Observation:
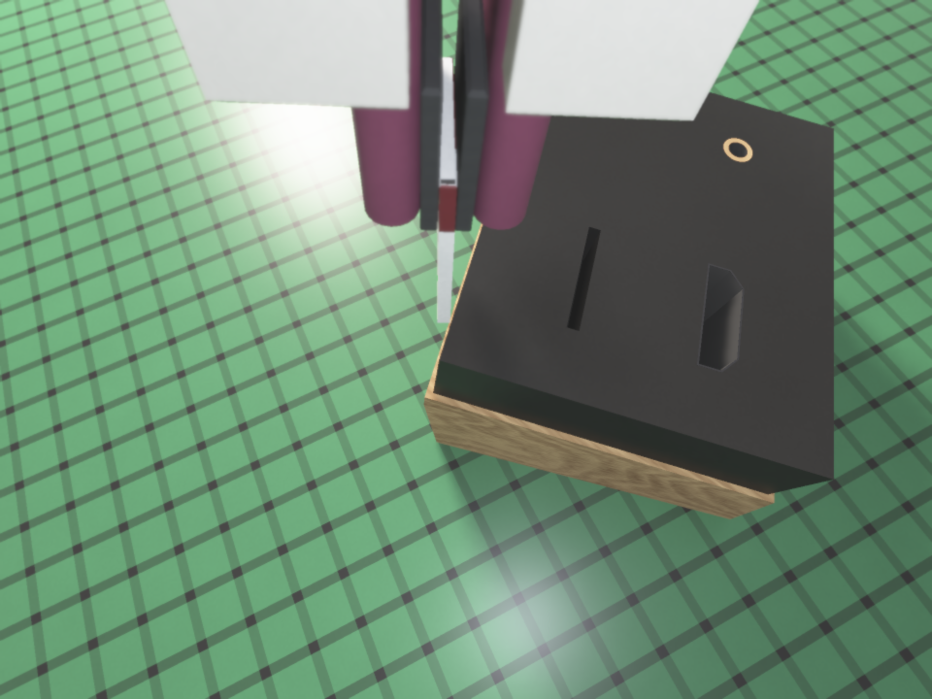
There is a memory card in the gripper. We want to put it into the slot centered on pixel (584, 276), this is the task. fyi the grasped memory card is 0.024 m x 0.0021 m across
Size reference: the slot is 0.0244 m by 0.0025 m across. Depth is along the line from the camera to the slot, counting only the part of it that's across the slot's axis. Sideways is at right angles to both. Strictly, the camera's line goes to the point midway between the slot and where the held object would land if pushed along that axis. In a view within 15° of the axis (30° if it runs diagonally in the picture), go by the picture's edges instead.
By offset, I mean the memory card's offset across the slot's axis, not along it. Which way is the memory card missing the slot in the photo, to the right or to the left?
It's missing it to the left.

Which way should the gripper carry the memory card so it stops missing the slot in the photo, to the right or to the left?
It should carry it to the right.

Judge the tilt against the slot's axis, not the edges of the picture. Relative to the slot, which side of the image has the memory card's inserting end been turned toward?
Right

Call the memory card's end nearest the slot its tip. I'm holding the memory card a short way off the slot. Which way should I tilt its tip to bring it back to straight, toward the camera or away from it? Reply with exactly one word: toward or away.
away

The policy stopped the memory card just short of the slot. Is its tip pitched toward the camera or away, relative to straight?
Its tip is pitched toward the camera.

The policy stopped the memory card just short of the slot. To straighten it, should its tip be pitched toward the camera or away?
Its tip should be pitched away from the camera.

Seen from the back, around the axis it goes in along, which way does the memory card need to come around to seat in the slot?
Clockwise

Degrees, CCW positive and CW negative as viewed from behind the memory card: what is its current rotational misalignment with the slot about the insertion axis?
17°

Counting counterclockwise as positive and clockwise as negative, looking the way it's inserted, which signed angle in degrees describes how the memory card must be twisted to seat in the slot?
-17°

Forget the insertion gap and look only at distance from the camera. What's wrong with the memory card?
Too close to the camera.

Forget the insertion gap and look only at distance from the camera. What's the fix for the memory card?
Move it away from the camera.
